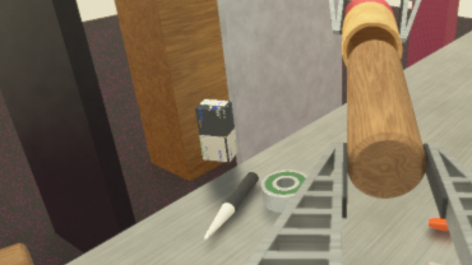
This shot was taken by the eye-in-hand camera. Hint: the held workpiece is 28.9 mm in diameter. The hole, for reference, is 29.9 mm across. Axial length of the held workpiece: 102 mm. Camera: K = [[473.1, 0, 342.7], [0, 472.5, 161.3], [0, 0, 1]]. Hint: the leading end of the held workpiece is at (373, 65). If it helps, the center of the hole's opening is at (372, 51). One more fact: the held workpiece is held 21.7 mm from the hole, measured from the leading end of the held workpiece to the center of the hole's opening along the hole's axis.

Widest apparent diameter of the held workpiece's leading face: 46 px
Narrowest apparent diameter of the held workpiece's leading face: 43 px
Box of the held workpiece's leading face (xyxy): [351, 42, 396, 86]
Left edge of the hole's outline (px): (346, 55)
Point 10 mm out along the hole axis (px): (372, 57)
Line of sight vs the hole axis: 20°
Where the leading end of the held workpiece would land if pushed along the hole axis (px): (372, 51)
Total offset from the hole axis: 0.3 mm
